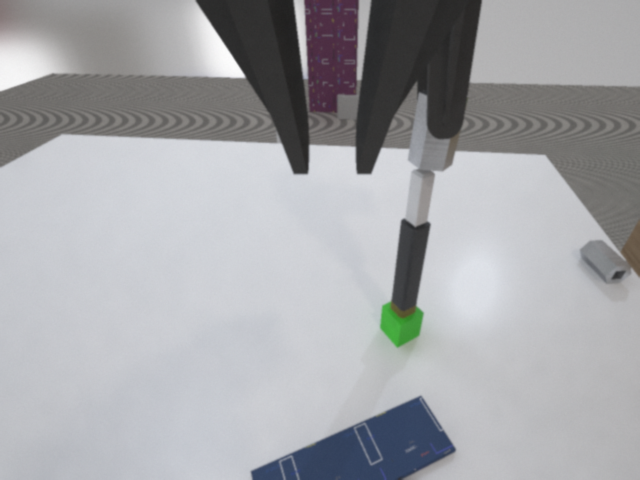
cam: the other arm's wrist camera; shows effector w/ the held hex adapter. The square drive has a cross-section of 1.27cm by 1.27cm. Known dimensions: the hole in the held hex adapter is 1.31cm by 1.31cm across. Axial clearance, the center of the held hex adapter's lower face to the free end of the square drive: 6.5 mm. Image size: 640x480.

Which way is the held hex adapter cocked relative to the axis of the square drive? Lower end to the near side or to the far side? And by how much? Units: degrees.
3.8 degrees to the near side
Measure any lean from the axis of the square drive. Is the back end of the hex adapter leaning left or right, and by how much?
Right, 2.5°
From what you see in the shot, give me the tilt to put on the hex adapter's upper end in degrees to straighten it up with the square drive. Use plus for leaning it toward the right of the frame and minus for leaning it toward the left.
-2.5°
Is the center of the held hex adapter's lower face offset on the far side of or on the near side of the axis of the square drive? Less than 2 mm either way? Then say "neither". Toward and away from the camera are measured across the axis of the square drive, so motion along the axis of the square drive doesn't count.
neither
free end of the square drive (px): [423, 170]
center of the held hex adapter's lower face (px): [429, 163]
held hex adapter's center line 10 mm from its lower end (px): [432, 149]
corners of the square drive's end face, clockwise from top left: [413, 169], [424, 166], [434, 171], [422, 175]
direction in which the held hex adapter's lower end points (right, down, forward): [-0.05, 0.83, 0.55]
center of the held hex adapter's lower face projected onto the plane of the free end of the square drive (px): [428, 171]
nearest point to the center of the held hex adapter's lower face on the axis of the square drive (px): [424, 162]
